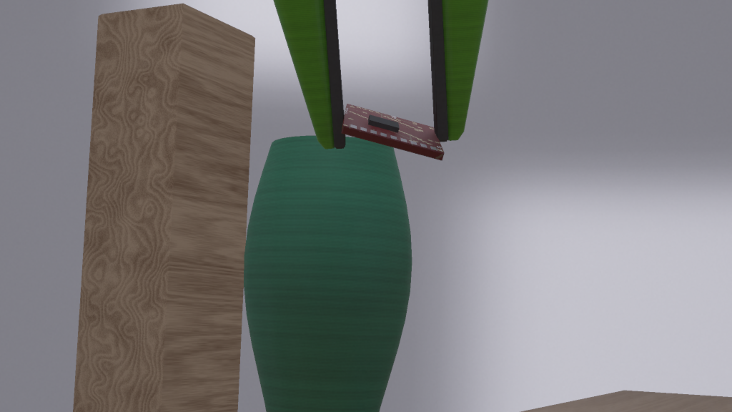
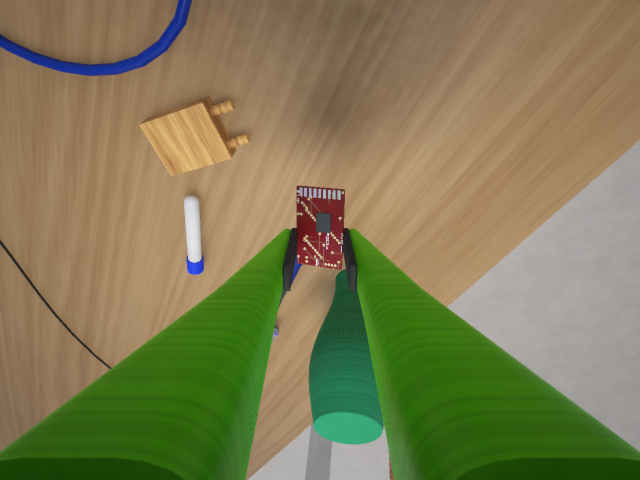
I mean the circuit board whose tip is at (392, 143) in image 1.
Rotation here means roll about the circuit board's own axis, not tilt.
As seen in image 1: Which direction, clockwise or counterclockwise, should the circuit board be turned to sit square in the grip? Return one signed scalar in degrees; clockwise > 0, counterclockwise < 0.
-19

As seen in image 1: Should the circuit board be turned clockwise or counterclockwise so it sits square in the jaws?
Counterclockwise

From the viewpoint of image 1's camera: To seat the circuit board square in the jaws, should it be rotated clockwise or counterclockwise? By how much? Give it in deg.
Counterclockwise, 19 degrees
